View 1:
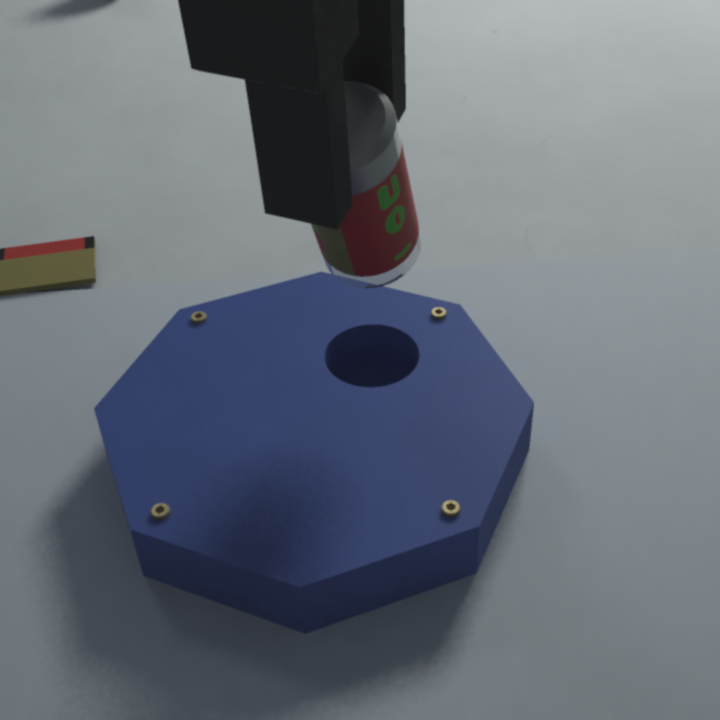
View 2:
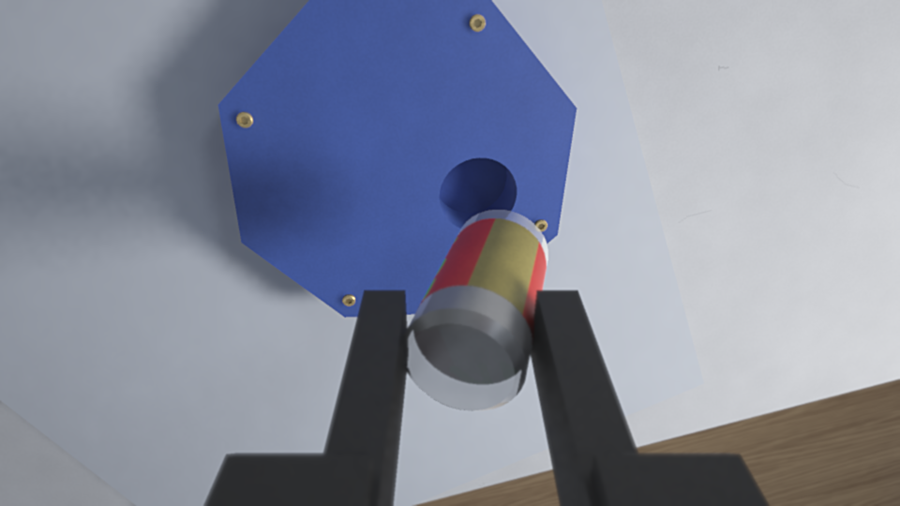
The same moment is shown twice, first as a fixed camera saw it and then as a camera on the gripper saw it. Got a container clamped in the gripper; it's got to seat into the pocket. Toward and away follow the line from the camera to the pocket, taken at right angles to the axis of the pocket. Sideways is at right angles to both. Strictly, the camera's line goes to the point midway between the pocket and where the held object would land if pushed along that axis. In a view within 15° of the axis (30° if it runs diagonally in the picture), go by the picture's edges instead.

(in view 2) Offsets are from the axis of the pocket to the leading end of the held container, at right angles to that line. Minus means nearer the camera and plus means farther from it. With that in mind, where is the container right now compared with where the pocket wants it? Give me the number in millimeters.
+1.2 mm
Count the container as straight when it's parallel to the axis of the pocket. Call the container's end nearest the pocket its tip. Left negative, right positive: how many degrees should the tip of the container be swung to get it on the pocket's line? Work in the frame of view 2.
-20°
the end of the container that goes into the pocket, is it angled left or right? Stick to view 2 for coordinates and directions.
right
